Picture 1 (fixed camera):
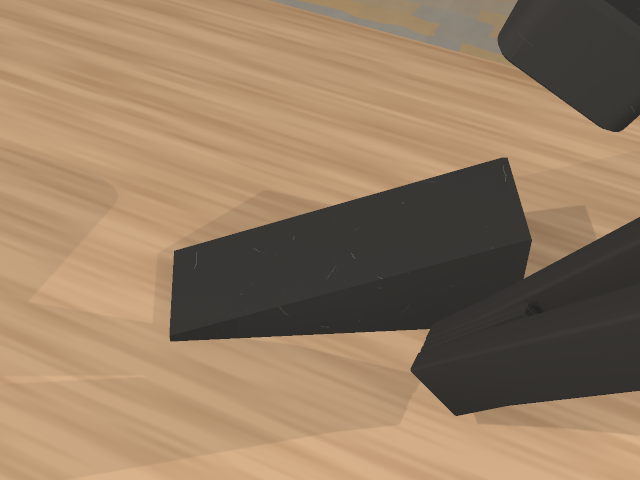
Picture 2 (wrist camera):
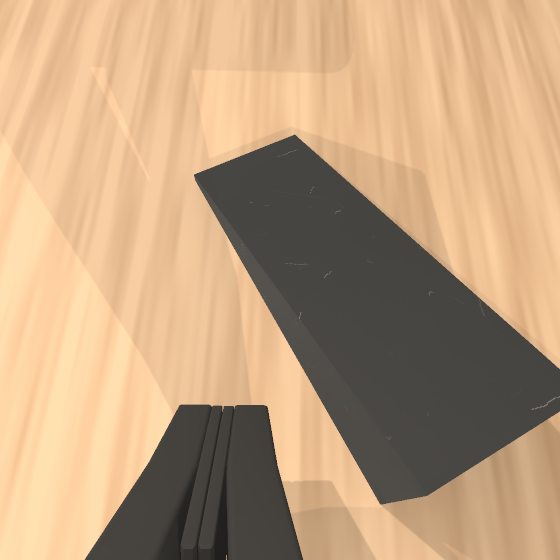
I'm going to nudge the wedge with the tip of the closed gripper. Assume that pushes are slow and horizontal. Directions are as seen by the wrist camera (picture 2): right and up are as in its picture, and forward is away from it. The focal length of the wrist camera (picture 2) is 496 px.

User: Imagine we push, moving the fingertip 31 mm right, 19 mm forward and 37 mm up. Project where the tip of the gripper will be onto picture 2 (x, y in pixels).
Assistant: (345, 288)

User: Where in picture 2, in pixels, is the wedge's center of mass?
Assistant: (367, 318)

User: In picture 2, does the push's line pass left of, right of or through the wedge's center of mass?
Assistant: Left of it

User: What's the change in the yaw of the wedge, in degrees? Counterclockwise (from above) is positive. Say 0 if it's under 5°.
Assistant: -21
